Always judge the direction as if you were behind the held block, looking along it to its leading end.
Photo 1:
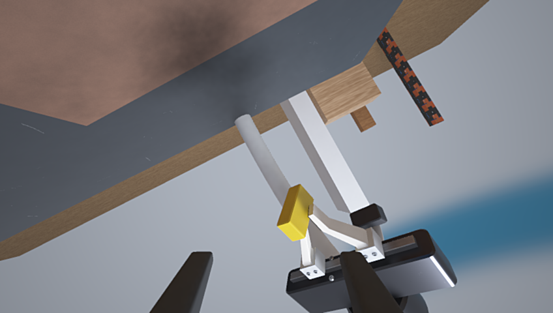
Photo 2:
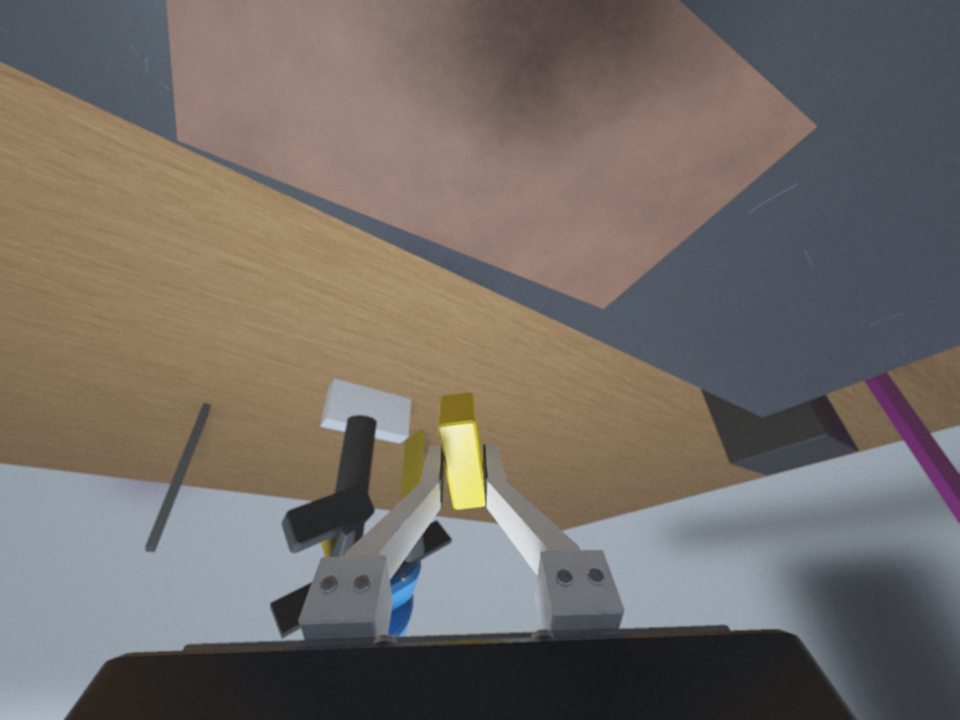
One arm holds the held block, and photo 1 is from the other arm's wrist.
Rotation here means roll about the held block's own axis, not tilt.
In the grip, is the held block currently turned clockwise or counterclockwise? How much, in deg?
Counterclockwise, 7.5°
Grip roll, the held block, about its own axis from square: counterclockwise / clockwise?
Counterclockwise
